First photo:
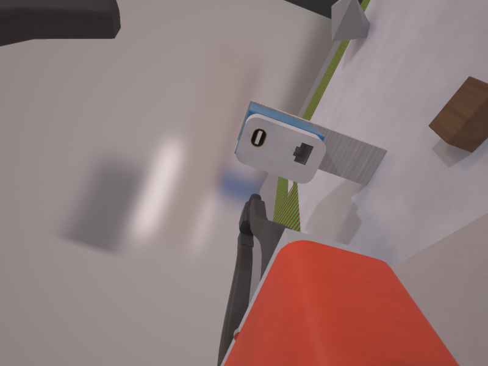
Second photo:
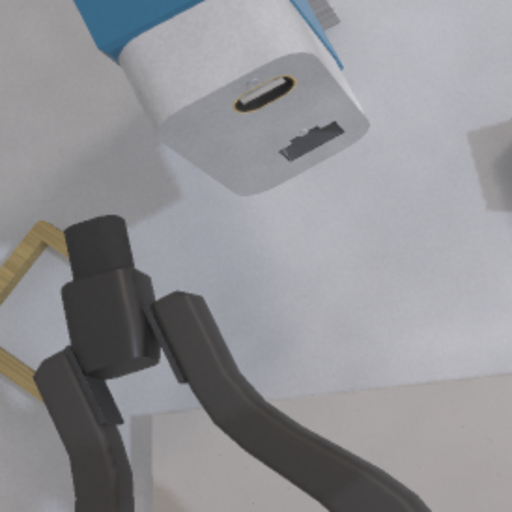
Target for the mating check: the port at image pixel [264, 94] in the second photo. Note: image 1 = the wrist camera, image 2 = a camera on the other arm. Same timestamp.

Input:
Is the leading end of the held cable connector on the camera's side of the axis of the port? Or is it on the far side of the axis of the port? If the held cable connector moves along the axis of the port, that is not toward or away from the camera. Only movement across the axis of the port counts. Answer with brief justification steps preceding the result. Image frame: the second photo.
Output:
The second photo: leading end at (94, 225), port at (264, 94)
The first photo: leading end at (254, 199), port at (258, 137)
Let g be the gap along the axis, d the offset away from the second photo's camera, and s the offset to the right in the second photo
s ≈ -37.1 mm
In the second photo it looks 8.5 mm out along the axis: 0.91 g + 0.42 d + 0.04 s = 8.5
In the first photo it looks -0.9 mm across the axis (right is positive): 0.86 d + 0.51 s = -0.9
Solving: g = 1.3 mm, d = 21.0 mm
Answer: Far side

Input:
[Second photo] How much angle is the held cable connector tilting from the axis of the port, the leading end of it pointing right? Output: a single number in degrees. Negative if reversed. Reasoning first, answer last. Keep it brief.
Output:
Leading end at (94, 225)
20 mm back along its center line: (114, 324)
If it were straight, that would be at (138, 315)
The difference has a component of 25.6 px left
At about 5.91 px/mm, that's 25.6 / 5.91 = 4.3 mm
Its back end leans asin(4.3 / 20) = 12° that way, so its leading end points right
Answer: +12

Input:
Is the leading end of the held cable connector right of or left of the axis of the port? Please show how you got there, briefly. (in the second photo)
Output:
Leading end at (94, 225), port at (264, 94)
Gap along the axis ≈ 1.3 mm
Pushed straight in, it lands at (91, 219)
Its miss has a component of 211.7 px left
Scale that way ≈ 5.7 px/mm
Offset = 211.7 / 5.7 = 37.1 mm
Answer: Left

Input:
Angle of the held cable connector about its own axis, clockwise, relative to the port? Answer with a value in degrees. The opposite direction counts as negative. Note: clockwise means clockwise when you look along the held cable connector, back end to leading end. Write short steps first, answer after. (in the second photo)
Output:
Across its leading end, its midline runs from (66, 234) to (122, 216)
Matched to the port, that would run from (66, 234) to (122, 216)
So it's rolled about 0°
Answer: 0
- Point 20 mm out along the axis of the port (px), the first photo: (258, 145)
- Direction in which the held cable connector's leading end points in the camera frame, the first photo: [0.16, -0.55, 0.82]
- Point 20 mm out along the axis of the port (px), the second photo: (313, 185)
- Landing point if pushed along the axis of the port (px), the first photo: (255, 198)

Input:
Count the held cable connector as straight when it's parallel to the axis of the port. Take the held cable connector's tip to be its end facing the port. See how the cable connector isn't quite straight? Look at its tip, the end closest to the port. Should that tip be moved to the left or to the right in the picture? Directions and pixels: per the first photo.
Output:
Left

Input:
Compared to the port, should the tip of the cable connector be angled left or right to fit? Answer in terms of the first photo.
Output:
Left.

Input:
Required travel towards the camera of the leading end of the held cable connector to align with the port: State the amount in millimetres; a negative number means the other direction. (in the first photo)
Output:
+42.5

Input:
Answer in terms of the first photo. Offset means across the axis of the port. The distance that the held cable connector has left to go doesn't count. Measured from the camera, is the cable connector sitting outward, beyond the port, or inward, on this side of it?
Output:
Outward
